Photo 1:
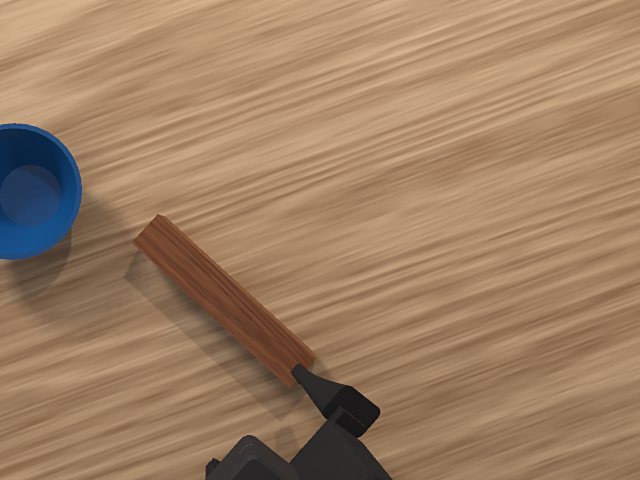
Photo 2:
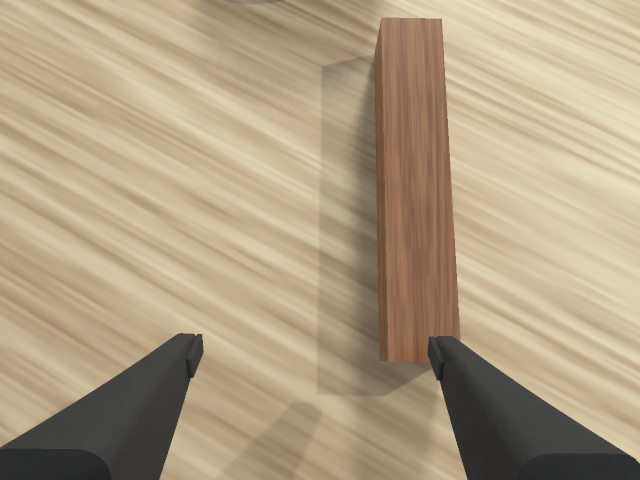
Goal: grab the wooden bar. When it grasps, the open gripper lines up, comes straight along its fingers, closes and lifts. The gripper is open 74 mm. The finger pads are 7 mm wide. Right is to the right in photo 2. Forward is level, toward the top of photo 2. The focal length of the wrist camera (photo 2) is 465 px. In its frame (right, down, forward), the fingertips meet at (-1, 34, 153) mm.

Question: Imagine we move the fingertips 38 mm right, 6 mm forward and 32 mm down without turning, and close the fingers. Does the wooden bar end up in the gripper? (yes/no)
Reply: yes

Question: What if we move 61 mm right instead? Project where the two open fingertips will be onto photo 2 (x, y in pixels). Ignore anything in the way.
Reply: (389, 342) and (612, 344)

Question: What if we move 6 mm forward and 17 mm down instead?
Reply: (215, 326) and (415, 328)
